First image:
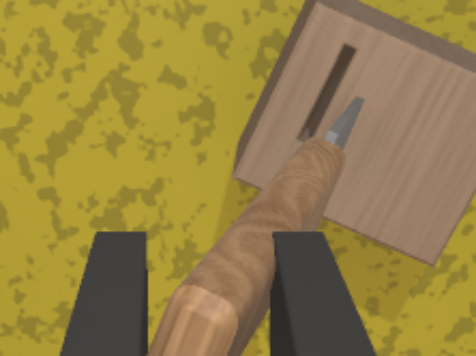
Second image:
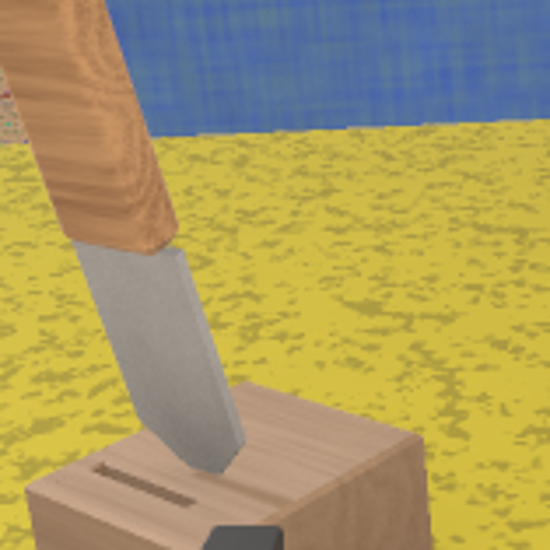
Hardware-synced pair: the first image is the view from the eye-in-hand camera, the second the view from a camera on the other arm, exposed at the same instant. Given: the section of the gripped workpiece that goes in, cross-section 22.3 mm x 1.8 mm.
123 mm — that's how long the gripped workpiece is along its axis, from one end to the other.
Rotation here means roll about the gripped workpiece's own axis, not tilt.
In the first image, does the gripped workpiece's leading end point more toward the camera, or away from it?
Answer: Away
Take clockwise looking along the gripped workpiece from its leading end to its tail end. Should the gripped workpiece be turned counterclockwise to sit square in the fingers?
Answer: No
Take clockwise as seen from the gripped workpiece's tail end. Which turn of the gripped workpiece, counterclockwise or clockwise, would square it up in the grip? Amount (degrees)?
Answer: 21° counterclockwise
